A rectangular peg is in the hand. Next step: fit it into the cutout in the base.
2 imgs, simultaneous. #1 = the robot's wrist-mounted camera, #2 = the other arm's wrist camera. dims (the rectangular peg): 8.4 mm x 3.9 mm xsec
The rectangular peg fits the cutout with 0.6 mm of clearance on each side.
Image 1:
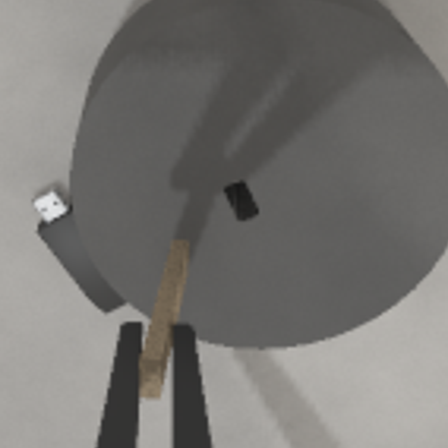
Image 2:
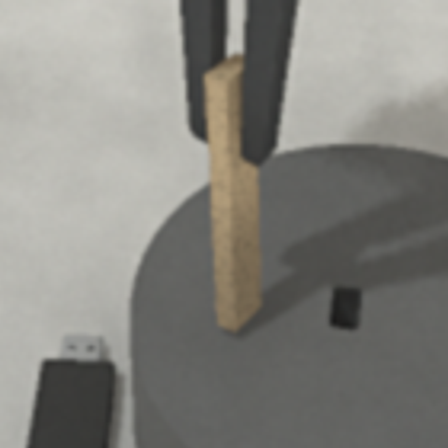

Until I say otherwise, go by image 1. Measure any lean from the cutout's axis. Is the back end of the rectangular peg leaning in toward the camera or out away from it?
toward
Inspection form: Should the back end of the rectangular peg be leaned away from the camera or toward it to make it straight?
The back end should be leaned 5° away from the camera.
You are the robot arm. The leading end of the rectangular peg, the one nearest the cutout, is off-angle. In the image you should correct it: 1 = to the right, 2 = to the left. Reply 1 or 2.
2
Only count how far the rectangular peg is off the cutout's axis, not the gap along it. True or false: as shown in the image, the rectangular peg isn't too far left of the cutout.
False
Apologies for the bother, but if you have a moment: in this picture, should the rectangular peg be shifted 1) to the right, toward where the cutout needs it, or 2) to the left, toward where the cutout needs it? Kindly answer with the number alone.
1
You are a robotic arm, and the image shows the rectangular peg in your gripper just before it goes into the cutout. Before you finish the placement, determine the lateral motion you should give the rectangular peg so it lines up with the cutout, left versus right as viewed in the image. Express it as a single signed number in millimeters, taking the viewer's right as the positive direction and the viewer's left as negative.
+15 mm
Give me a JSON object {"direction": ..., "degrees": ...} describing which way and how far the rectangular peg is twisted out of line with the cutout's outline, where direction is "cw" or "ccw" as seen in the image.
{"direction": "cw", "degrees": 25}
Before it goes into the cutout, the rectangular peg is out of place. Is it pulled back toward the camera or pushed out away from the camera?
Pushed out
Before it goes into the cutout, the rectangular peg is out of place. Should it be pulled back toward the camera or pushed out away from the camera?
Pulled back
